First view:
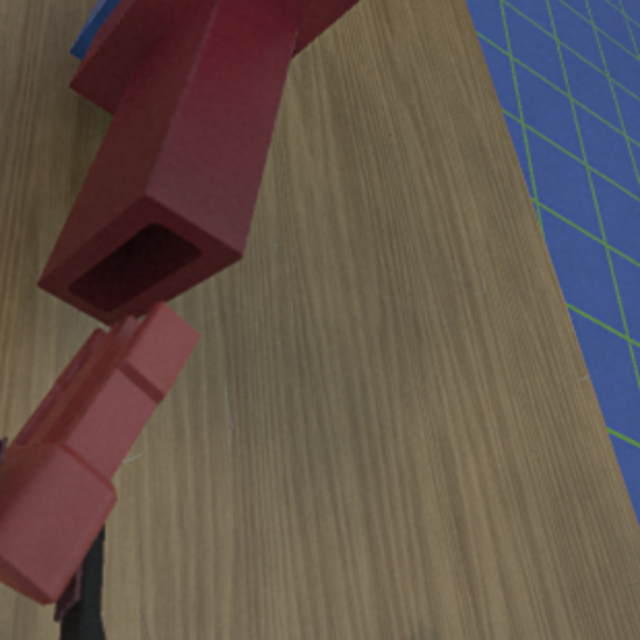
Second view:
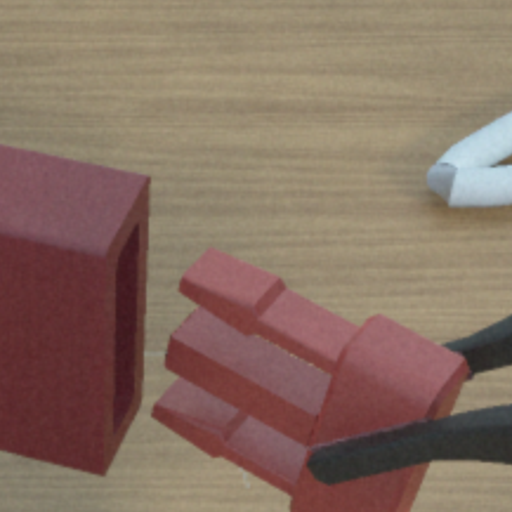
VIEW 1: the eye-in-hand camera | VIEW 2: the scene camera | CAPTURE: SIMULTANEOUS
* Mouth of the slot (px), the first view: (128, 272)
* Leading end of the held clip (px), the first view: (142, 332)
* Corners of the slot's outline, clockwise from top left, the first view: (63, 289), (154, 219), (207, 252), (108, 314)
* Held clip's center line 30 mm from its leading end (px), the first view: (23, 505)
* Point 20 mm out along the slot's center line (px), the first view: (85, 391)
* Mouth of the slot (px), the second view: (125, 333)
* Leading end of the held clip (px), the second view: (179, 335)
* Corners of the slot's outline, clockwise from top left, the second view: (139, 216), (134, 398), (112, 440), (116, 259)
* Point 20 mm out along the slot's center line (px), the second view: (268, 366)
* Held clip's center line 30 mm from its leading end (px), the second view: (367, 438)
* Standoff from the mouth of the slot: 0.0055 m
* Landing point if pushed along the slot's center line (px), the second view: (142, 326)
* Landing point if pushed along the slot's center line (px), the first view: (152, 303)
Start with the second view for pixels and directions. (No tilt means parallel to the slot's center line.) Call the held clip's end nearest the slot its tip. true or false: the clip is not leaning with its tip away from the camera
false
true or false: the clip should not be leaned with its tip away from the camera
true
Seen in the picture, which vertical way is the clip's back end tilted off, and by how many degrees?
Down, 15°
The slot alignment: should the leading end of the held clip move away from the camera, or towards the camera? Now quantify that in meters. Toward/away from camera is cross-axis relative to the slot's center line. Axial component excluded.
Towards, 0.0084 m
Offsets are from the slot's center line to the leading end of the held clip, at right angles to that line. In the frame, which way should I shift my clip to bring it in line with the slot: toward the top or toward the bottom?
bottom
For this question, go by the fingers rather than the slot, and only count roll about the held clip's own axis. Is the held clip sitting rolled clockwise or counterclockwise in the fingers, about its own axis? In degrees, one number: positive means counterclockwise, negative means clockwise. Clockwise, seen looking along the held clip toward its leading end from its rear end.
1
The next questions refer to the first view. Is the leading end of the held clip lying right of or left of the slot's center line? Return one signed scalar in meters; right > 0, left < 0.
0.0052
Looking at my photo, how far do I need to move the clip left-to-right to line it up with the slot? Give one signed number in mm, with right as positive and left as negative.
-5.2 mm
